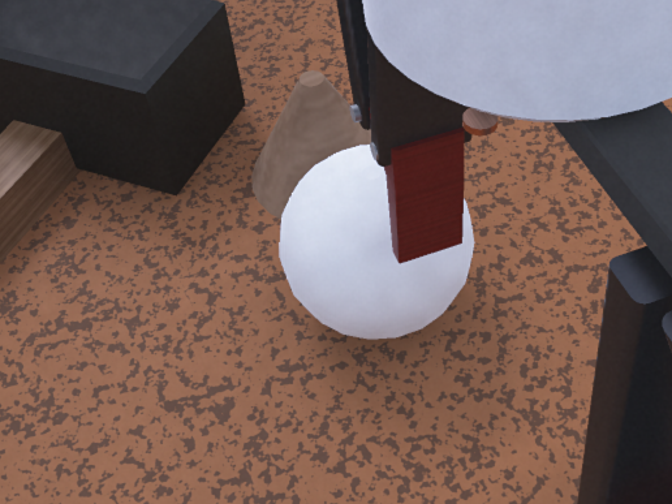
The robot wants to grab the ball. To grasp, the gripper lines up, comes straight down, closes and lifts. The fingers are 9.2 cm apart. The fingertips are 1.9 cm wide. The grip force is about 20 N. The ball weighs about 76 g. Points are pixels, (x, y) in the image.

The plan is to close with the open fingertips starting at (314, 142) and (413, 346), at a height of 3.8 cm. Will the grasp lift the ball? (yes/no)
yes
